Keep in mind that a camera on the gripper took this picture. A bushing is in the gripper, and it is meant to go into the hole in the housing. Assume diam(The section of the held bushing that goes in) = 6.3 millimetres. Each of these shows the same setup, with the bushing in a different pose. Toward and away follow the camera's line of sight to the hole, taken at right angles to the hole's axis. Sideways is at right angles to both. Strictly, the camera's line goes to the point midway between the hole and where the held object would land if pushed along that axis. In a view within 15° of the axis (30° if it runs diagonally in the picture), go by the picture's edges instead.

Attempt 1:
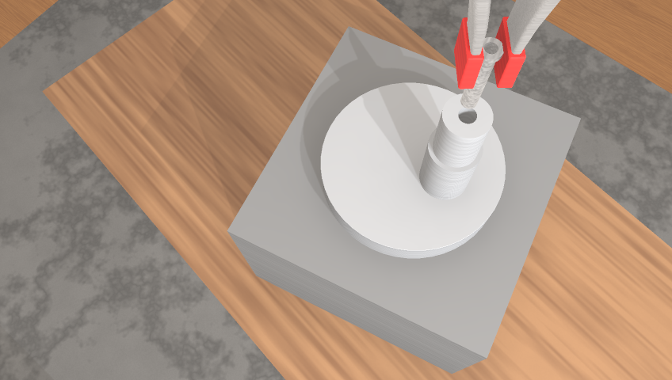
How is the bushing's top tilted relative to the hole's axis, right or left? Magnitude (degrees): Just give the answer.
right, 1°

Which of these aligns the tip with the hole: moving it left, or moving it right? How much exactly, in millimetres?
right, 1.5 mm

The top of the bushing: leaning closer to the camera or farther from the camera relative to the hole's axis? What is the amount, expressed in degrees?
farther, 1°

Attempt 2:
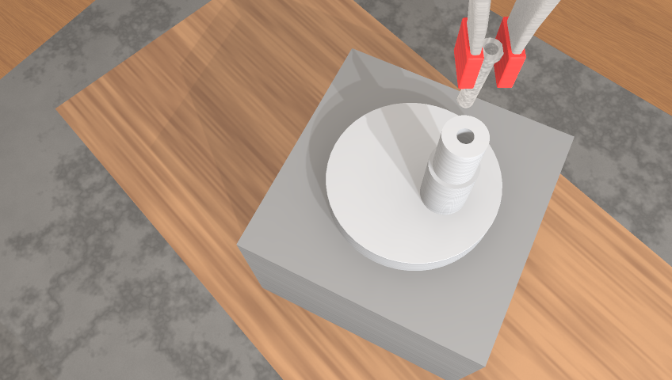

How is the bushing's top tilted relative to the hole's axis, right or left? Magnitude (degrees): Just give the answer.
right, 4°

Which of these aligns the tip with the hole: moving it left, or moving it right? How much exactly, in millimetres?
right, 4.9 mm

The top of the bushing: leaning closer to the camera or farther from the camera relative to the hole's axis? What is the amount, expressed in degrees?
closer, 1°

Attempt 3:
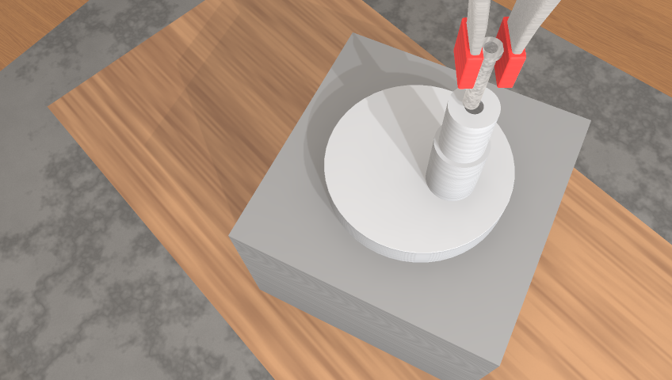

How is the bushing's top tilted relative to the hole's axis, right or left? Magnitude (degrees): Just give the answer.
right, 2°

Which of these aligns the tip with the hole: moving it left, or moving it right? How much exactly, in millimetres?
right, 1.6 mm

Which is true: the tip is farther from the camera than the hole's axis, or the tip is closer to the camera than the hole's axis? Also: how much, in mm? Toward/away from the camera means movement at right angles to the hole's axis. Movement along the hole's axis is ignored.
closer, 0.6 mm

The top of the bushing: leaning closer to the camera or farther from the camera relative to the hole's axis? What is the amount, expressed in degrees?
closer, 2°

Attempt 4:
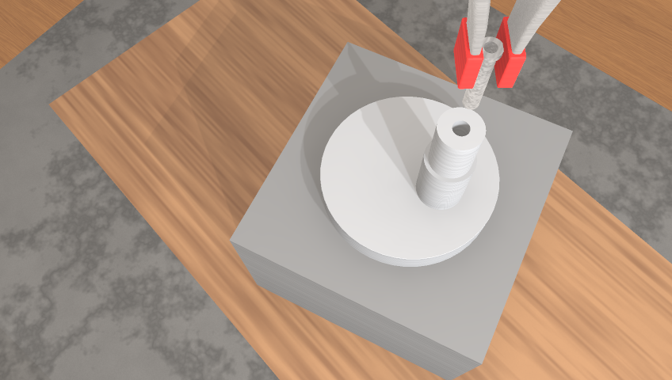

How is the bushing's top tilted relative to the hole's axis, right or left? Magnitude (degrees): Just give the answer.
0°

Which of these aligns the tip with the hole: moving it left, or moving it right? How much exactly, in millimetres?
0.0 mm

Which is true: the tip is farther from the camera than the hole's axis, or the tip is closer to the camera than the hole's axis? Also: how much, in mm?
0.0 mm

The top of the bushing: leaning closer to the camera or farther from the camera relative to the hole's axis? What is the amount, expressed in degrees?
0°

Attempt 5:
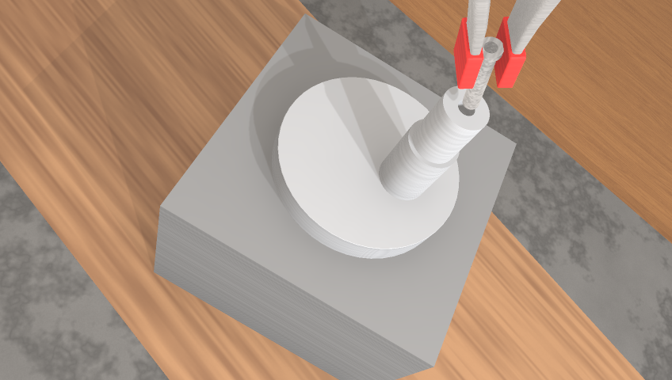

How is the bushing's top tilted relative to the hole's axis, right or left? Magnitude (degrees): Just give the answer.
left, 12°

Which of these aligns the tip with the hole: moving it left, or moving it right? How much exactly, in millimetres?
right, 0.2 mm

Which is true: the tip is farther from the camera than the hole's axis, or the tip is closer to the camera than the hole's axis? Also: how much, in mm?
closer, 1.3 mm

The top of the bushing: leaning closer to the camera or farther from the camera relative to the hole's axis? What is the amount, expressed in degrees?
closer, 14°

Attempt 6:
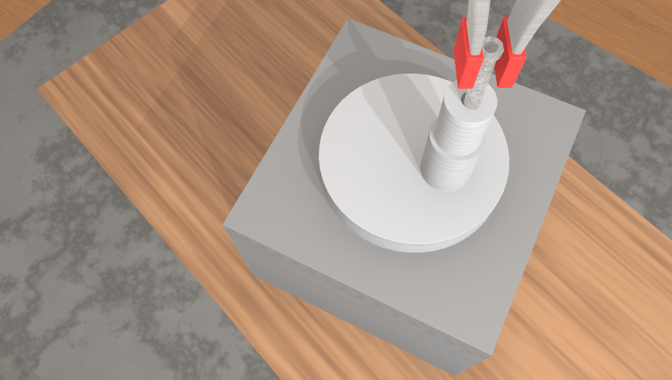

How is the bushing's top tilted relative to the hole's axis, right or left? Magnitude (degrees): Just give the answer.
left, 1°

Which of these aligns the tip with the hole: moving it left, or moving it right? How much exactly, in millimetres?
left, 0.9 mm

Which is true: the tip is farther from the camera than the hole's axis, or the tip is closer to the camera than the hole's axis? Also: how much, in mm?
closer, 1.5 mm

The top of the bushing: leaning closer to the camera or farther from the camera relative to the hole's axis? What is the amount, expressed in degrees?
0°

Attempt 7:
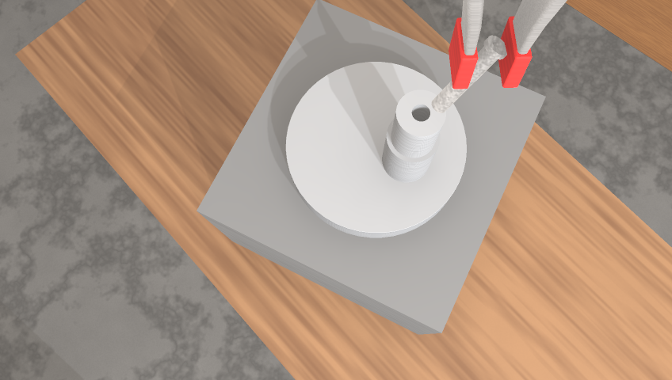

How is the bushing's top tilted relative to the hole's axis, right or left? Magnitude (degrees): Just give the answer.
right, 20°

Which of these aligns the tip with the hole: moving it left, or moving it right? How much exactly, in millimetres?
left, 5.4 mm

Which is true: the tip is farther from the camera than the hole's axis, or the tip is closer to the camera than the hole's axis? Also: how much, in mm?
closer, 2.3 mm

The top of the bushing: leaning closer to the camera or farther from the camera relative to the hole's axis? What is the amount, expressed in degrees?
farther, 27°
